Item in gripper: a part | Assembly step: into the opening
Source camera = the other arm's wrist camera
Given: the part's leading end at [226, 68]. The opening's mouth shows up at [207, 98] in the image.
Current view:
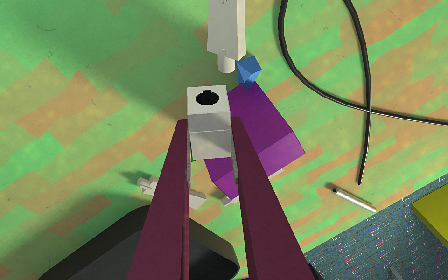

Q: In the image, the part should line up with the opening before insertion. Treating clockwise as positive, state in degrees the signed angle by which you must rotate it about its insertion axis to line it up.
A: -38°
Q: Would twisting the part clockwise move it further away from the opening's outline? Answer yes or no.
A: Yes
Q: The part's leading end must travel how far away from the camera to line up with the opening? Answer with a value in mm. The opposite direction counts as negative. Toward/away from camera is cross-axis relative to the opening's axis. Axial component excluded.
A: -20.9
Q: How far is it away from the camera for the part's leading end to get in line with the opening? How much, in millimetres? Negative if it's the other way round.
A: -20.9
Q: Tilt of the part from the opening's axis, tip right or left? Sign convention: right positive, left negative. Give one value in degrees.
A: 0
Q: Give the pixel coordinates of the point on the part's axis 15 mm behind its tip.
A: [226, 36]
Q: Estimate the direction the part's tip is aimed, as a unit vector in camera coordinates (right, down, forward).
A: [0.01, 0.71, 0.71]
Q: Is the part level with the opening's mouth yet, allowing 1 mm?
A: yes
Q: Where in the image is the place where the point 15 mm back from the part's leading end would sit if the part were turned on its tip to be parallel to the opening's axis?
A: [226, 35]
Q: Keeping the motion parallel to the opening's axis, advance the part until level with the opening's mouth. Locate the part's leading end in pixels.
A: [226, 70]
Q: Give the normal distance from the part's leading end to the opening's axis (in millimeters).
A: 22.4
